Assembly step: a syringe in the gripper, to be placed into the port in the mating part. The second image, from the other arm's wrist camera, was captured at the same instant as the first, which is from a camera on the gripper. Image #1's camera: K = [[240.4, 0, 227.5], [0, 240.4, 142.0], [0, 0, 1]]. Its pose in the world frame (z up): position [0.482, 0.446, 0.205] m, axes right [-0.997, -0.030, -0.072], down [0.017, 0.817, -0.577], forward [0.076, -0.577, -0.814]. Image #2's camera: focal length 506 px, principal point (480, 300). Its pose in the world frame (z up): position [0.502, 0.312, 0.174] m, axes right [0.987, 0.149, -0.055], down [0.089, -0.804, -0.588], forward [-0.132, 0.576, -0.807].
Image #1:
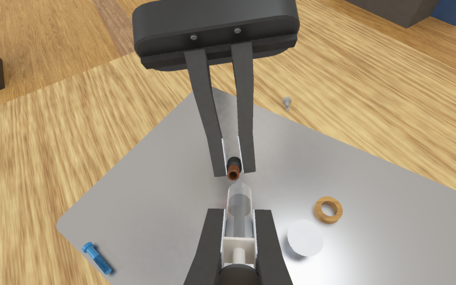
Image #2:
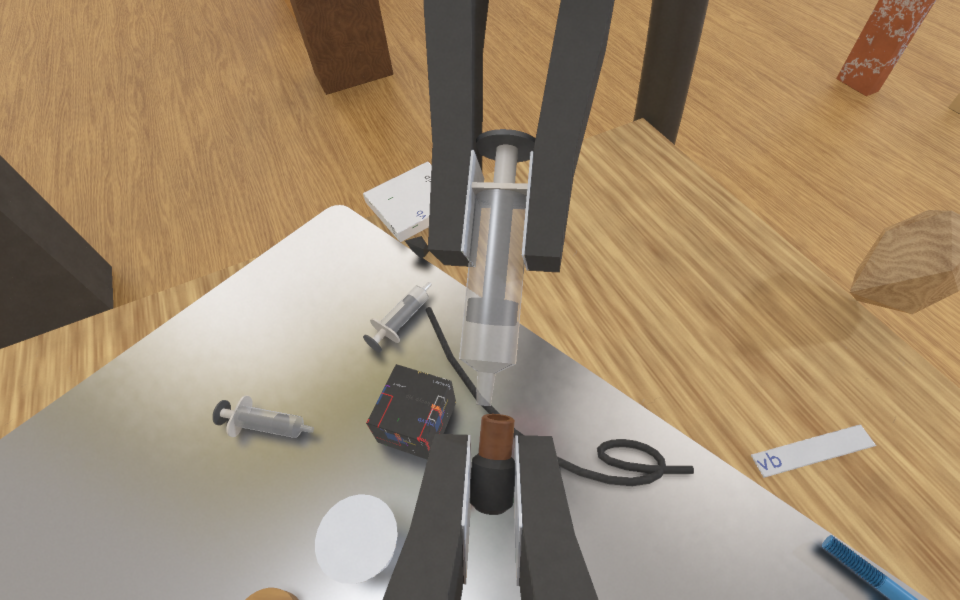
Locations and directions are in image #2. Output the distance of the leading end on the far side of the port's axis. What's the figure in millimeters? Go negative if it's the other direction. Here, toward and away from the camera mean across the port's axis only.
4.3
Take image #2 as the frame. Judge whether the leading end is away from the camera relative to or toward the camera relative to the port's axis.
Away
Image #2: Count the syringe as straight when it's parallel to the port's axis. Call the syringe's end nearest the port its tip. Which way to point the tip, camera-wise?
Away from the camera.
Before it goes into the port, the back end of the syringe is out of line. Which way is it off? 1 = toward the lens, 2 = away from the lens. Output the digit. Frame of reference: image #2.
2
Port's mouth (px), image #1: (233, 175)
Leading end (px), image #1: (239, 181)
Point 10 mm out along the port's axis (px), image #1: (232, 182)
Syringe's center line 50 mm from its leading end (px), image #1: (239, 236)
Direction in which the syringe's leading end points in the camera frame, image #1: [0.05, -0.45, 0.89]
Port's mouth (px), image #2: (498, 417)
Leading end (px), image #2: (483, 405)
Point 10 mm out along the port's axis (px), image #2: (501, 379)
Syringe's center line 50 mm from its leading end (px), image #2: (500, 226)
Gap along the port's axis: 2.0 mm
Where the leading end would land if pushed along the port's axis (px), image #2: (482, 412)
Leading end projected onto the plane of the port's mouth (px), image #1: (239, 180)
